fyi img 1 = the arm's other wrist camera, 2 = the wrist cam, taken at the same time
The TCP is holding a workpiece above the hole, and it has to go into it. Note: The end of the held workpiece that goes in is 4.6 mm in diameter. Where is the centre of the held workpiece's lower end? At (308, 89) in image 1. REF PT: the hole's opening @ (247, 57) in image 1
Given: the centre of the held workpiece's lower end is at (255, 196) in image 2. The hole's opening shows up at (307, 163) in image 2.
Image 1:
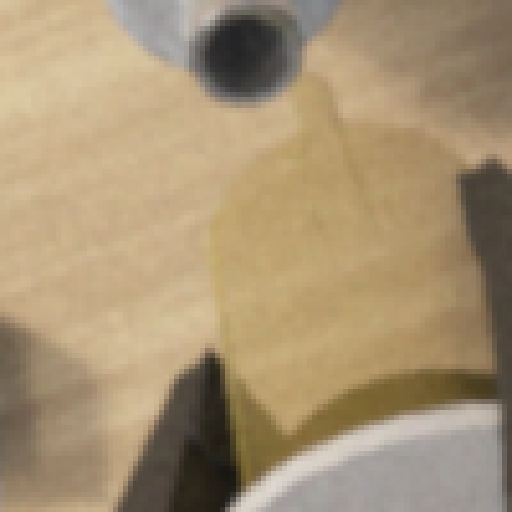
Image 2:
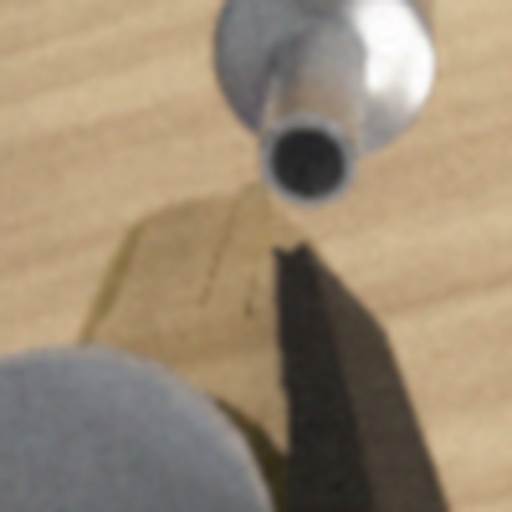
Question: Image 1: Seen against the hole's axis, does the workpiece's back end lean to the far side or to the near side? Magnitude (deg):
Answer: far side, 5 deg
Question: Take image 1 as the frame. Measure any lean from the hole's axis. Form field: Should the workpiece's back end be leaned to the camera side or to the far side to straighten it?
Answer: The back end should be leaned 5° to the camera side.
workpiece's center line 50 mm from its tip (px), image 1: (412, 468)
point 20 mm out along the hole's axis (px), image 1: (268, 156)
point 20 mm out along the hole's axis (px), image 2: (292, 270)
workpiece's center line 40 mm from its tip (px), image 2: (194, 425)
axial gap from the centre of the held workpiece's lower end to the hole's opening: 7.5 mm
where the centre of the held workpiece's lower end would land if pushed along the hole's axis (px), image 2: (262, 159)
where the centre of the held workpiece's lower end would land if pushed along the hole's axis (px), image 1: (298, 54)
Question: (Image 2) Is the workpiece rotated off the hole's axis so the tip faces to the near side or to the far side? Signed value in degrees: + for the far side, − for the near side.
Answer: 5
